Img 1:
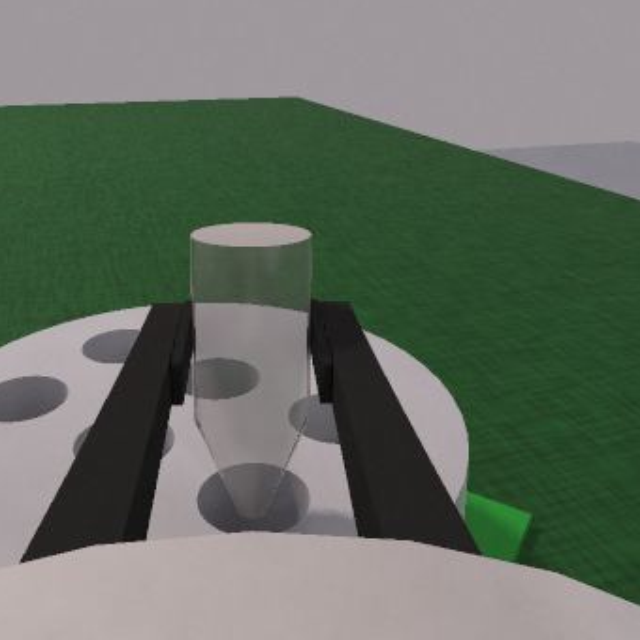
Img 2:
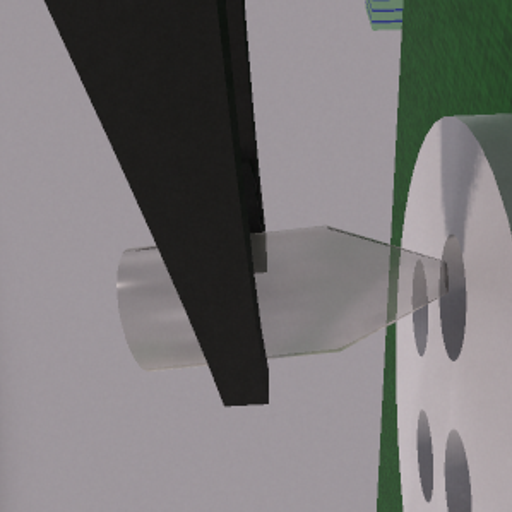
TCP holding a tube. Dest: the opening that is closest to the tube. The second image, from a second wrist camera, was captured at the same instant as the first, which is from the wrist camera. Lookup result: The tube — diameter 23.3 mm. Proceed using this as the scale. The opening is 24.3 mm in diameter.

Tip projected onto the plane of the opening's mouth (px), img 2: x=457, y=276
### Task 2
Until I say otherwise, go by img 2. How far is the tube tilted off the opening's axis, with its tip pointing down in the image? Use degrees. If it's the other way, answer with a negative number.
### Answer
-3
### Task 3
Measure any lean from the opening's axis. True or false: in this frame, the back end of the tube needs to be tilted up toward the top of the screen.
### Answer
True
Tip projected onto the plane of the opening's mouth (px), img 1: x=252, y=519
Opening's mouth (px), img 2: x=451, y=298
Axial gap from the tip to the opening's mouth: 2.1 mm
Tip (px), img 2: x=446, y=277
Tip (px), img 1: x=252, y=510
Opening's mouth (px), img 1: x=253, y=497
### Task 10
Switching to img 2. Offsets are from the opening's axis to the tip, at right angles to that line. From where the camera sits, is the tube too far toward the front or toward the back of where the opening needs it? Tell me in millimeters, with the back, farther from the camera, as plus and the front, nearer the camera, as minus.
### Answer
-5.6 mm
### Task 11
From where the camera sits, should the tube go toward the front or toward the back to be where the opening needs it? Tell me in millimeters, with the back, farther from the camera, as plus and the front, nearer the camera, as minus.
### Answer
+5.6 mm
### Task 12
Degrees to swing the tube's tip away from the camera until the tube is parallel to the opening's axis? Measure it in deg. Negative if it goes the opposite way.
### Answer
4
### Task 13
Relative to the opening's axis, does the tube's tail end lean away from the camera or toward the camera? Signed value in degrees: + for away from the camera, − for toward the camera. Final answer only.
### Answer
4
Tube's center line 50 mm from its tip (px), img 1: x=251, y=272
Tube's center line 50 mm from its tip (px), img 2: x=181, y=306
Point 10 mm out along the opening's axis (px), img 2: x=400, y=301
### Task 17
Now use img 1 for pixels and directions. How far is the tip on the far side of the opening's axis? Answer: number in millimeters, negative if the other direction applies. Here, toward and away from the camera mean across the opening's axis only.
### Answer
-6.9
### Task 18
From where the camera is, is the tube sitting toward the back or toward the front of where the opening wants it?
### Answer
front
